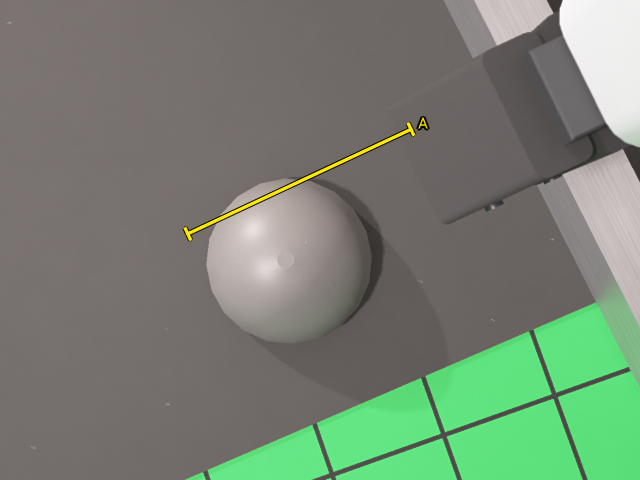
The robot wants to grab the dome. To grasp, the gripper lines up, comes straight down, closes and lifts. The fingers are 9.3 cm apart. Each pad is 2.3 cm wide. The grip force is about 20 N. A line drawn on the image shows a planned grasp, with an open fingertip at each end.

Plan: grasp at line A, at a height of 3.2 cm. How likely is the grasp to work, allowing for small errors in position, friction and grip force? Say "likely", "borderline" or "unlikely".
unlikely
